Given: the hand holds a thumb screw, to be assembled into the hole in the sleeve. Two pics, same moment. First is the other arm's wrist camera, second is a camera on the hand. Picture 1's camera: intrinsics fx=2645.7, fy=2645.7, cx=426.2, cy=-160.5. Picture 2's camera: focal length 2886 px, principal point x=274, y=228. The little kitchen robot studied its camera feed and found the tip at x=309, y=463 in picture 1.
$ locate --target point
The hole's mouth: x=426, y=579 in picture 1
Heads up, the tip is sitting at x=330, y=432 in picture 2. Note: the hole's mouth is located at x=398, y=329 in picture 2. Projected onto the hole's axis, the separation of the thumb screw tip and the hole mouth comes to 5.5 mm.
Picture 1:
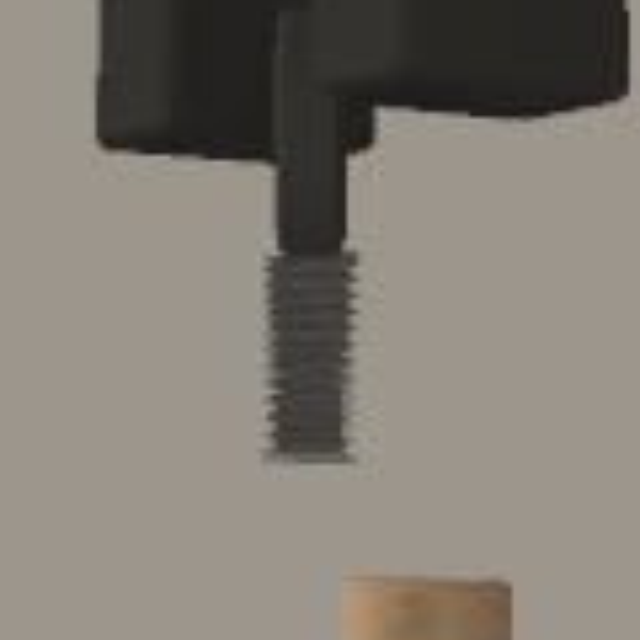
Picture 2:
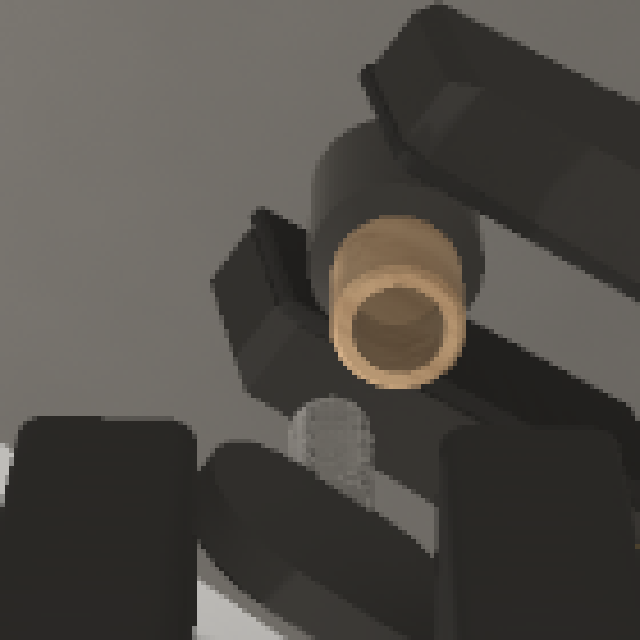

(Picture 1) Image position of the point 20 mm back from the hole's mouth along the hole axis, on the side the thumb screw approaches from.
x=426, y=166

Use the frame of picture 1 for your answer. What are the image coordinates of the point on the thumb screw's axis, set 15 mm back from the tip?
x=312, y=159

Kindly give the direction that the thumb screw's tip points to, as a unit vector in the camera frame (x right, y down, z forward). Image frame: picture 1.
[0.00, 0.97, -0.24]

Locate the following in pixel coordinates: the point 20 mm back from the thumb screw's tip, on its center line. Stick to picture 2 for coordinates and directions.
x=328, y=599

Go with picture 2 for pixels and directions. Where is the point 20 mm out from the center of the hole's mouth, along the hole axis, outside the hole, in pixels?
x=404, y=481

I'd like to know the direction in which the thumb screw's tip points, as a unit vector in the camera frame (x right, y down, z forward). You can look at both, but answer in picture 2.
[0.02, -0.38, 0.93]

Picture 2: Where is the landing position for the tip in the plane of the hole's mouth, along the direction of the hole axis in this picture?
x=330, y=392

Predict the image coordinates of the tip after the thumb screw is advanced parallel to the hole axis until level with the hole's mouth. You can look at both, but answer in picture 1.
x=307, y=579

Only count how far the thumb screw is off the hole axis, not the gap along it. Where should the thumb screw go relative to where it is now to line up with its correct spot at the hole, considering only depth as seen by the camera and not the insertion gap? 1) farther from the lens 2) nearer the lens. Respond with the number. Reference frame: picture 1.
2

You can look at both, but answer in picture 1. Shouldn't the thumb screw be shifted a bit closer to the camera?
Yes
